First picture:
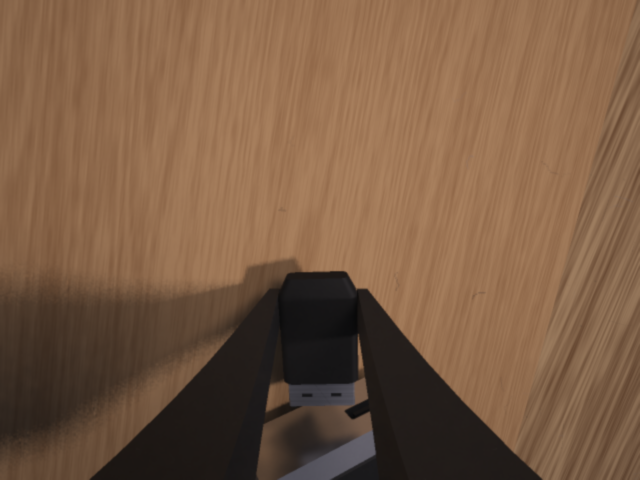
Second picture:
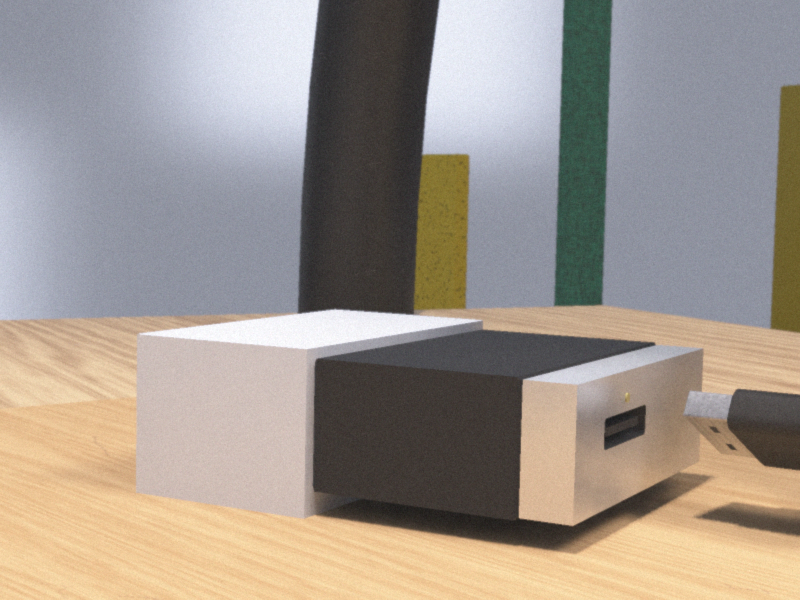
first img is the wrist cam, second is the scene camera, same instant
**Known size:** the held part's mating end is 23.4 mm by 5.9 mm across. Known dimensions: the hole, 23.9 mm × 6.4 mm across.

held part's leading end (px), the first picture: [322, 401]
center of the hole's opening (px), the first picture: [374, 402]
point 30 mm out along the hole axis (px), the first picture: [365, 335]
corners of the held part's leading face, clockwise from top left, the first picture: [290, 396], [354, 395], [355, 405], [289, 406]
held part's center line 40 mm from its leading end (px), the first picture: [317, 299]
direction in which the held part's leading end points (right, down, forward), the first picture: [0.04, 0.96, 0.27]
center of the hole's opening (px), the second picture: [625, 426]
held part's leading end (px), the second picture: [705, 423]
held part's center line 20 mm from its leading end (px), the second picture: [796, 433]
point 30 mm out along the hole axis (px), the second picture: [772, 442]
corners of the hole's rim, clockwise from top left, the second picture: [604, 418], [646, 404], [645, 434], [603, 451]
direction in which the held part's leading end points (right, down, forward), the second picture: [-0.81, -0.06, 0.58]
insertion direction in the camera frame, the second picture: [-0.87, -0.06, 0.48]
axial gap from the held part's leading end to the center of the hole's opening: 10 mm
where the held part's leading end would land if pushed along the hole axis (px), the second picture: [659, 418]
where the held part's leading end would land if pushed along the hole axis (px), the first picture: [326, 423]

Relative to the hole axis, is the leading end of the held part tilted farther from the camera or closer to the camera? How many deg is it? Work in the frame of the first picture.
closer, 2.3°

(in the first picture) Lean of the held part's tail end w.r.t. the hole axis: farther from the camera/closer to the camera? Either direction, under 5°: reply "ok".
ok

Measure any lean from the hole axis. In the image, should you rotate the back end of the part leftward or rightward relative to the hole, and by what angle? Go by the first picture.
Leftward, 6.1°

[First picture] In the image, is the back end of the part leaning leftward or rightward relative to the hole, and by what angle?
Rightward, 6.1°

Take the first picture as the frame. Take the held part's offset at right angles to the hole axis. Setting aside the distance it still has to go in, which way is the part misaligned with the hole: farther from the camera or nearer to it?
Nearer

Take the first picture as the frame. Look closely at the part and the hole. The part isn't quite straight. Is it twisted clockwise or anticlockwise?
clockwise

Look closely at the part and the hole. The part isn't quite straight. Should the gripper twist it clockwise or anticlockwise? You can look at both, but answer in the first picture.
anticlockwise
